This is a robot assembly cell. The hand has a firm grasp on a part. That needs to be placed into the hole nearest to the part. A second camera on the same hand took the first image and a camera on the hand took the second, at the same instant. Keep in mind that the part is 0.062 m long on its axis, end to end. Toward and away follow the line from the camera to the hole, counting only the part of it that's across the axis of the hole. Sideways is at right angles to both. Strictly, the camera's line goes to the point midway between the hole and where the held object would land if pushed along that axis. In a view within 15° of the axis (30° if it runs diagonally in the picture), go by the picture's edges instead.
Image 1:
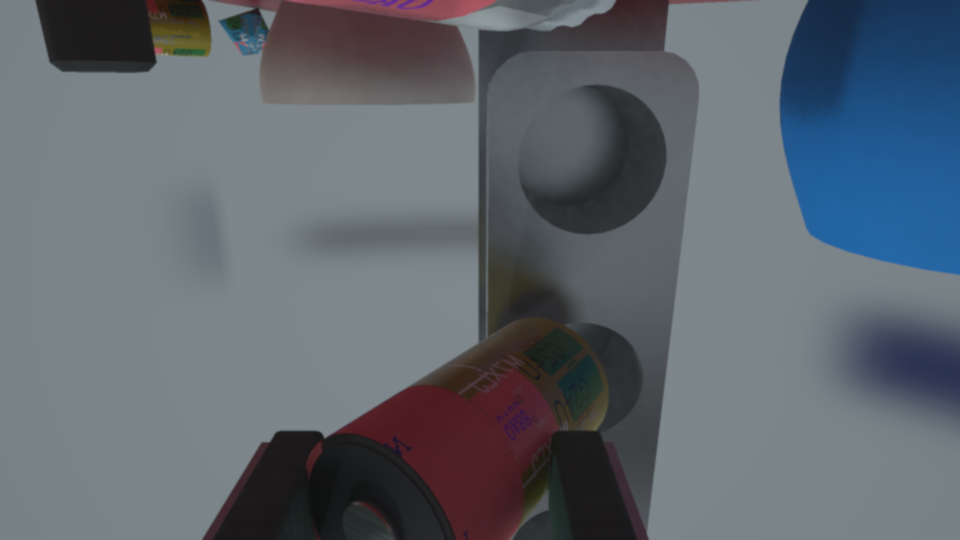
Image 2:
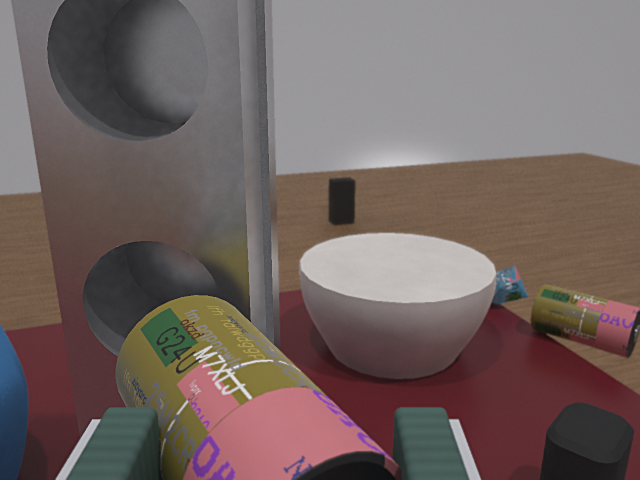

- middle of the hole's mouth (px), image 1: (578, 382)
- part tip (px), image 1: (544, 381)
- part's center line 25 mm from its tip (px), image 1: (492, 427)
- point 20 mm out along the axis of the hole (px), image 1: (592, 425)
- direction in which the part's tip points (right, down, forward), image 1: [0.53, -0.22, 0.82]
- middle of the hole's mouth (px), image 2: (152, 306)
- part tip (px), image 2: (186, 358)
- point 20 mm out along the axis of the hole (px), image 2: (127, 345)
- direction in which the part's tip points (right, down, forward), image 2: [-0.53, -0.31, 0.79]
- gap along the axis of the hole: 12.6 mm
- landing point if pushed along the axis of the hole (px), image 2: (197, 333)
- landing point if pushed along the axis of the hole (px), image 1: (539, 357)
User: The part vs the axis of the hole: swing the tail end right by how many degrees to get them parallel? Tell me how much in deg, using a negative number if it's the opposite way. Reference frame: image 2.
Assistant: -29
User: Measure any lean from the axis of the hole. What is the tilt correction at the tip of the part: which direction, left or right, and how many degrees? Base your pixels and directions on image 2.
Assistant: Right, 29°
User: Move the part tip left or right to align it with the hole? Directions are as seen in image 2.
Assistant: left
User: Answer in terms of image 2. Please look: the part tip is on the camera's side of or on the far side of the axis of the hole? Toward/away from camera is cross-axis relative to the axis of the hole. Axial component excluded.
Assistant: far side
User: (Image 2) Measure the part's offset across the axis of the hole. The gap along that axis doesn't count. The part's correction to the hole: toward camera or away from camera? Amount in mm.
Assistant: Toward camera, 1.4 mm.
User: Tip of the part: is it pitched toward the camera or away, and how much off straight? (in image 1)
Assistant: Away, 13°
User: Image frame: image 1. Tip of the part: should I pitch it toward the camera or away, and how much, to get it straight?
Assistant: Toward, 13°
